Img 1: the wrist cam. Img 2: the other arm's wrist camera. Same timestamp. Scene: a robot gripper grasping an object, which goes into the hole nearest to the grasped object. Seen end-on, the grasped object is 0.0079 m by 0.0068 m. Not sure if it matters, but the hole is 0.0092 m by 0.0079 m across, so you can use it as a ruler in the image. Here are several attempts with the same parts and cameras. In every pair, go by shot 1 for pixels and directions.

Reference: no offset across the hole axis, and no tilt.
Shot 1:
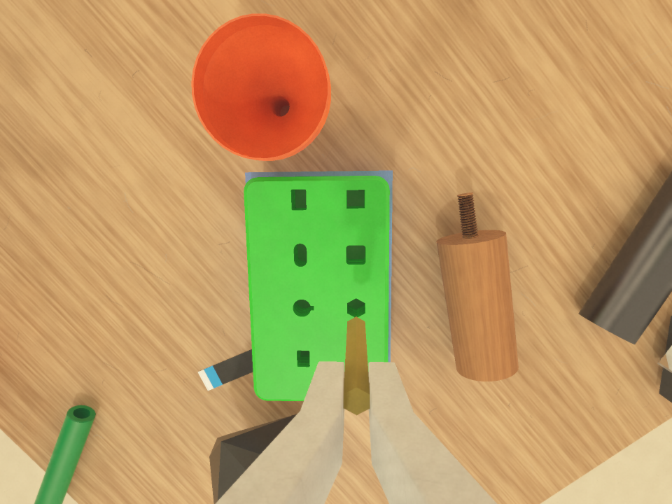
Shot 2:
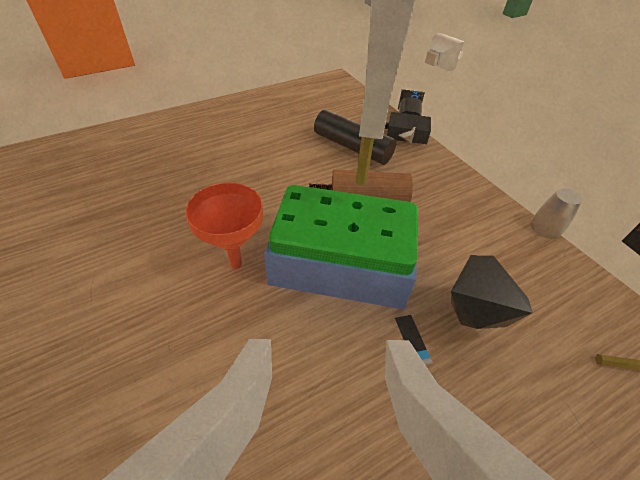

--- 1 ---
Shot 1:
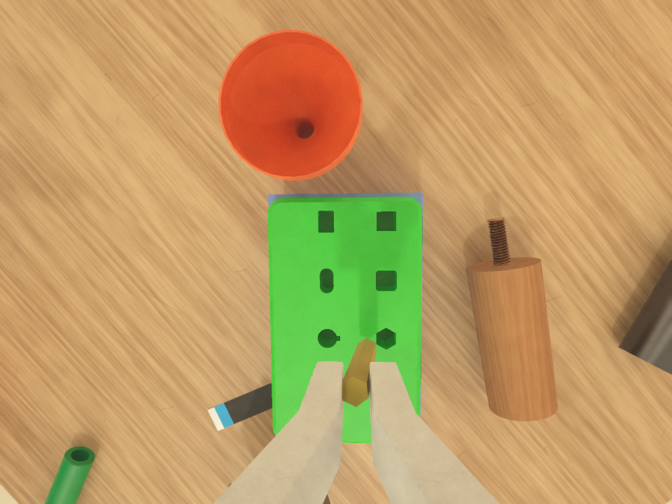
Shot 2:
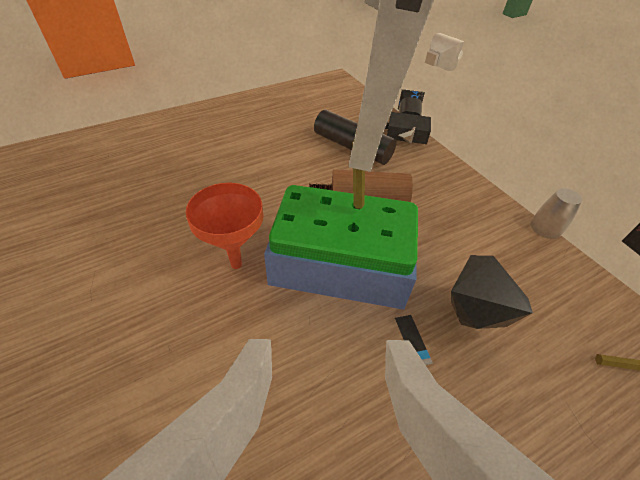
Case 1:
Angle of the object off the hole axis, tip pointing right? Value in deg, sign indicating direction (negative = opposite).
4
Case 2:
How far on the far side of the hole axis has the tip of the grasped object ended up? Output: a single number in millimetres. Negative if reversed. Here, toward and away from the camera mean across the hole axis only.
0.1
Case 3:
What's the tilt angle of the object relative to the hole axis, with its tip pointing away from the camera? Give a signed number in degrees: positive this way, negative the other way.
7
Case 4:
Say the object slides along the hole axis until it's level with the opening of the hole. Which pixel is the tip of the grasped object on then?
(366,341)
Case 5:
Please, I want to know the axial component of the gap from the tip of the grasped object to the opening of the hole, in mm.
7.9 mm

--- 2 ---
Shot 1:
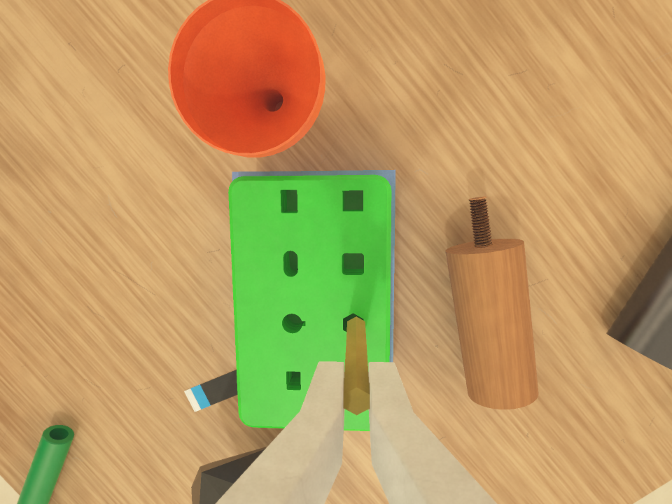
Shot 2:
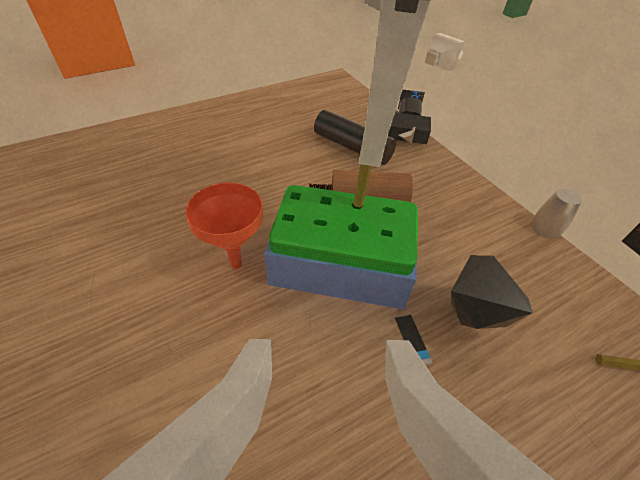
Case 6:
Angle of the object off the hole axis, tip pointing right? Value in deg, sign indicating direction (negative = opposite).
-2
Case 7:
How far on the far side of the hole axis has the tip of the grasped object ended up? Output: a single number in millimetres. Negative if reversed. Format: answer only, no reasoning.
0.5
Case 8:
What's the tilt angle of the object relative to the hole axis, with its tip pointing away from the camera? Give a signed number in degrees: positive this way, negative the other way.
-2
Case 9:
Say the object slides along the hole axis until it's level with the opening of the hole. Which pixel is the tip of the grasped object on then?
(356,326)
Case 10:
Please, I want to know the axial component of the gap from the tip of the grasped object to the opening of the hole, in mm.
0.3 mm

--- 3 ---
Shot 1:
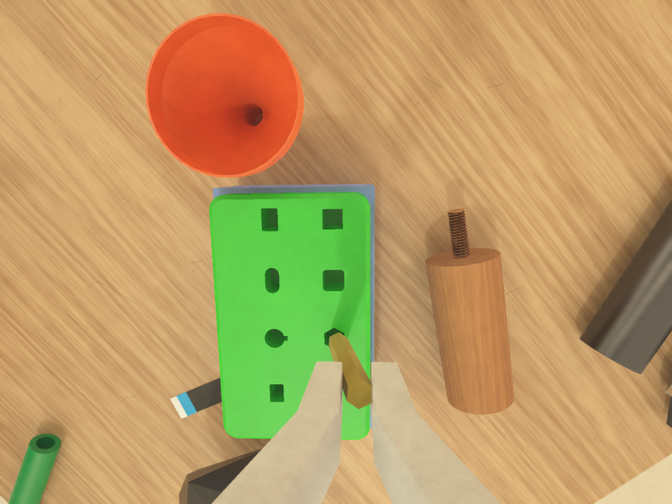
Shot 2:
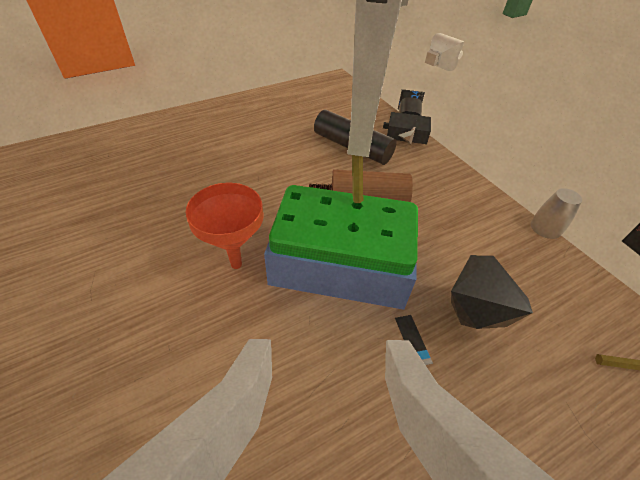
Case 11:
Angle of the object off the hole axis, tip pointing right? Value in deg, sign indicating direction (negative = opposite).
-7
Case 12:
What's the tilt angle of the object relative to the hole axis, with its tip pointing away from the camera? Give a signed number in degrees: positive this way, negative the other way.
9
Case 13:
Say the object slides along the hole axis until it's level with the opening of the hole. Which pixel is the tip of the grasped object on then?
(338,338)
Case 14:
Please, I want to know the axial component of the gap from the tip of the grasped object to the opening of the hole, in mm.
3.6 mm

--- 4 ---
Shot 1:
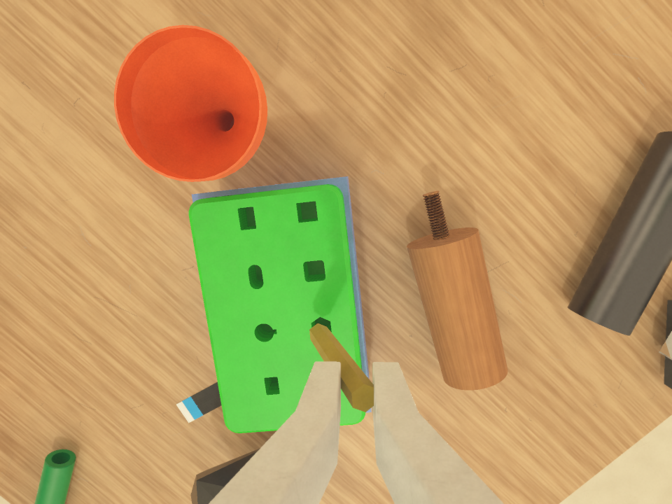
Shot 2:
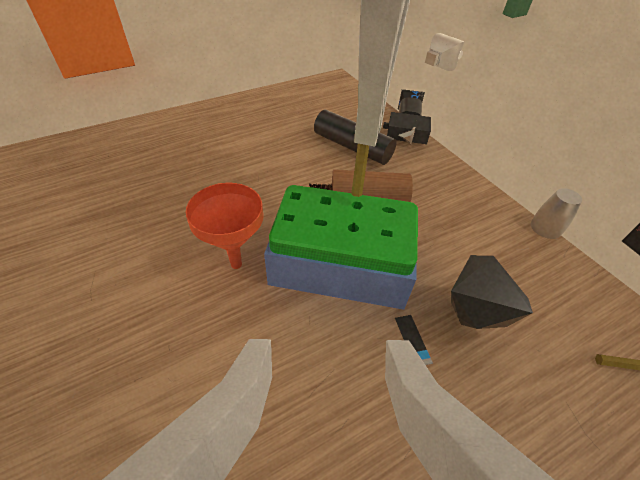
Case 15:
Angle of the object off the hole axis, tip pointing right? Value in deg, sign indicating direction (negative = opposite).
-16
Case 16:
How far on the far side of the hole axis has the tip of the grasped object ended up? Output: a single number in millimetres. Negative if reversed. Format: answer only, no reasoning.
-1.5
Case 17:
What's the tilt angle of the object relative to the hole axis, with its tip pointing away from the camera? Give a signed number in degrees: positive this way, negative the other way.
7
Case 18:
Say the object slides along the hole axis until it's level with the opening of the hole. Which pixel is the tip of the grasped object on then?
(320,323)
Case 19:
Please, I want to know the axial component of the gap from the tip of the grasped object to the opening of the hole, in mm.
10.3 mm
